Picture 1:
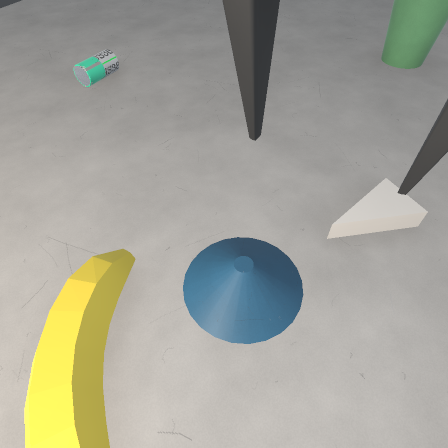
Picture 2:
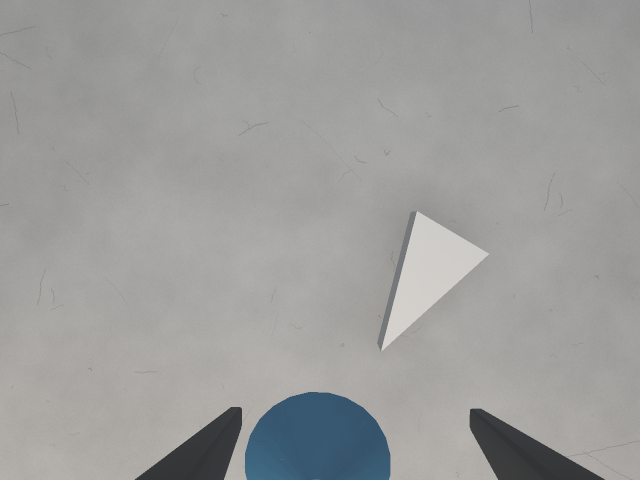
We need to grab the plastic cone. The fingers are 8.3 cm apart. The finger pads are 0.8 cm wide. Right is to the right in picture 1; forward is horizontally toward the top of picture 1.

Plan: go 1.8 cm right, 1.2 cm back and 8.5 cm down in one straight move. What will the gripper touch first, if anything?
The table
